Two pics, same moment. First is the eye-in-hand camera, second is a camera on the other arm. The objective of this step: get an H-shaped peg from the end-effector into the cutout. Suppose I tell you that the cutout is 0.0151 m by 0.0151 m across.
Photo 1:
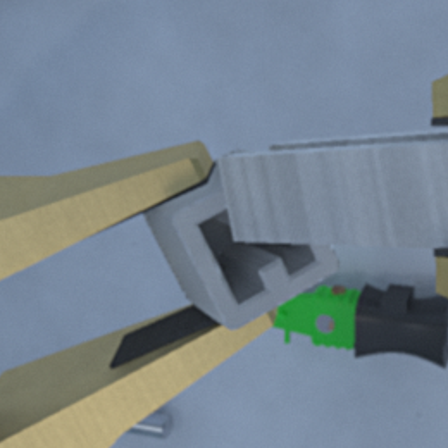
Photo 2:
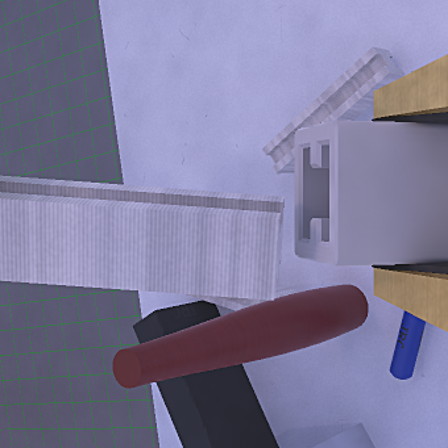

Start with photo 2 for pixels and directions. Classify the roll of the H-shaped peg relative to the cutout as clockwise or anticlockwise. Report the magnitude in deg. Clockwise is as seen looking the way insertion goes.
15 deg clockwise
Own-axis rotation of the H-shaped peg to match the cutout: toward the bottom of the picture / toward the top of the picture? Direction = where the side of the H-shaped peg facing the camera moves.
up
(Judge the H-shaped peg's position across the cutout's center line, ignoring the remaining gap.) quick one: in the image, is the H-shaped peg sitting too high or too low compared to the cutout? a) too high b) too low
b
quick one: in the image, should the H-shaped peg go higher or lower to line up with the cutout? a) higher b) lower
a
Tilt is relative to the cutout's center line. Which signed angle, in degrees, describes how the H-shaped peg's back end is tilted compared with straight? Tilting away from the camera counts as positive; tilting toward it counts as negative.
+18°
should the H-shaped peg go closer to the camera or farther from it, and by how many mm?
closer to the camera, 3.2 mm
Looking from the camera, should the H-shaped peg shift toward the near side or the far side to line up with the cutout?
Near side
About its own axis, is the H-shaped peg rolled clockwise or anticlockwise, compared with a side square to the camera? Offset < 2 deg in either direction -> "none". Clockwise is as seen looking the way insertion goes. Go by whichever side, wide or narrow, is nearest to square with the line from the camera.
clockwise
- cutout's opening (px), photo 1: (259, 243)
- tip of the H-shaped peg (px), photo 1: (260, 190)
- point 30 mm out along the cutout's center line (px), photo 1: (320, 268)
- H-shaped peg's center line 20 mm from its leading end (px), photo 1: (339, 188)
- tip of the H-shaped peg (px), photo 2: (279, 246)
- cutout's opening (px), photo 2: (313, 193)
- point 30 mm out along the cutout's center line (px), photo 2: (119, 193)
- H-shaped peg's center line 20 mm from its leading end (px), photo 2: (154, 237)
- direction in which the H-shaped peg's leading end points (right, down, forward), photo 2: [1.00, 0.07, 0.02]
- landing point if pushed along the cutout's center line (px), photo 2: (307, 246)
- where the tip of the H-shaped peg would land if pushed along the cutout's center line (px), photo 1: (252, 188)
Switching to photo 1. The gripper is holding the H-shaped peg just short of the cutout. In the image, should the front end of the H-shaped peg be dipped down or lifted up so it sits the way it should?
up
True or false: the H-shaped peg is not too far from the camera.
True
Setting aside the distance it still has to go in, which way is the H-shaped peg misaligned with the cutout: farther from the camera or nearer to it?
Nearer
